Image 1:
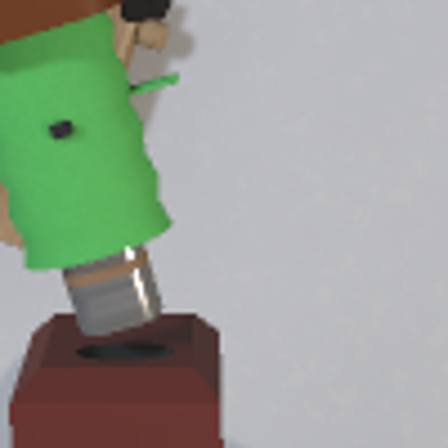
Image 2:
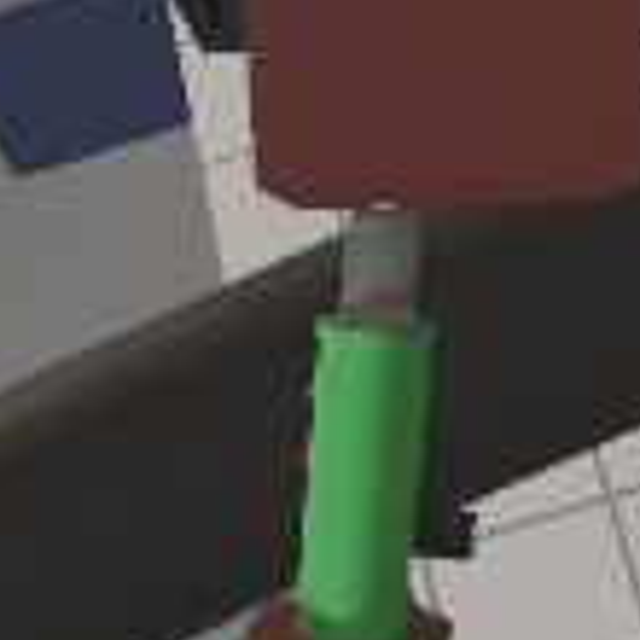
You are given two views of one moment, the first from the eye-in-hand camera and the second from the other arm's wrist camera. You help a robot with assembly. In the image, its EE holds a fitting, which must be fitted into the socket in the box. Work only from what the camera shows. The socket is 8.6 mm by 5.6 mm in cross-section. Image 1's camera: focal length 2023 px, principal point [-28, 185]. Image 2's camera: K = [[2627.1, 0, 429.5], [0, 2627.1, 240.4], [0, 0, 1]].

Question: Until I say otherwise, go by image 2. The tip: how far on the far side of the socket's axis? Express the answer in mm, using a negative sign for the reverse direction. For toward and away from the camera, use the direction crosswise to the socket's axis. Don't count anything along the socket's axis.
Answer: -0.2

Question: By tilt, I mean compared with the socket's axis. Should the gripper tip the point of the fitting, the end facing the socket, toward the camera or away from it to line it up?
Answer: Toward the camera

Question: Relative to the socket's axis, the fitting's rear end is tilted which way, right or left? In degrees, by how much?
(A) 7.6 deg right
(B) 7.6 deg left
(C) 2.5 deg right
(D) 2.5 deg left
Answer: B

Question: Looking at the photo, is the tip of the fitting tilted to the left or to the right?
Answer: To the right.
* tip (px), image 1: [122, 321]
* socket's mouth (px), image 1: [125, 351]
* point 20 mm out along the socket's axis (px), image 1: [120, 124]
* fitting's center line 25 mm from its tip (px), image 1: [39, 52]
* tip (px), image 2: [385, 213]
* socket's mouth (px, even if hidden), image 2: [383, 173]
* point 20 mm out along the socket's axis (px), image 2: [397, 451]
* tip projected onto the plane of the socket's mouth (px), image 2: [383, 174]
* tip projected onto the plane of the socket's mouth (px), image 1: [123, 351]
